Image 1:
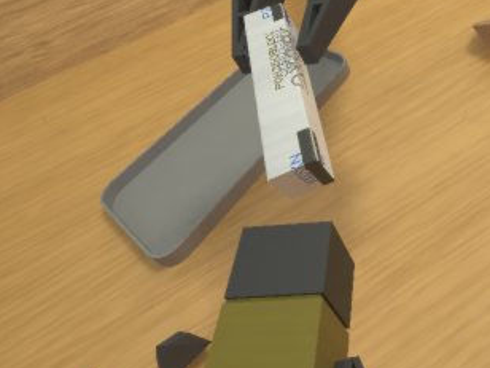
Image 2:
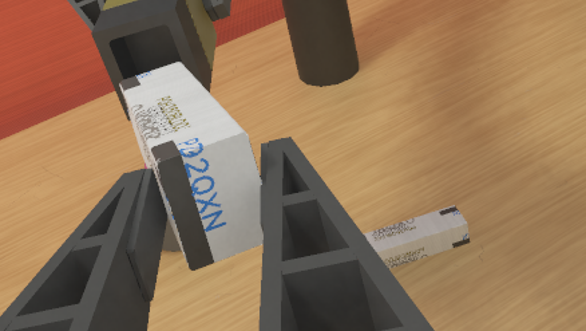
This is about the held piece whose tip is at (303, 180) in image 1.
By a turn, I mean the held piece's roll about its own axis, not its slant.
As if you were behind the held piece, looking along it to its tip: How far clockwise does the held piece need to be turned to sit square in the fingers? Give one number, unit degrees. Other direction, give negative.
2

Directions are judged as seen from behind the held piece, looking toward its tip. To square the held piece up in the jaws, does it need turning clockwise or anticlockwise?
Clockwise

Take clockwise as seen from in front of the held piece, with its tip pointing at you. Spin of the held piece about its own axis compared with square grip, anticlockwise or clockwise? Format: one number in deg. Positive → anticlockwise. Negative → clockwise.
-2

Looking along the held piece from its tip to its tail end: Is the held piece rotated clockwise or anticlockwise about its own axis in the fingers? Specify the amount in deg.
Clockwise, 2°
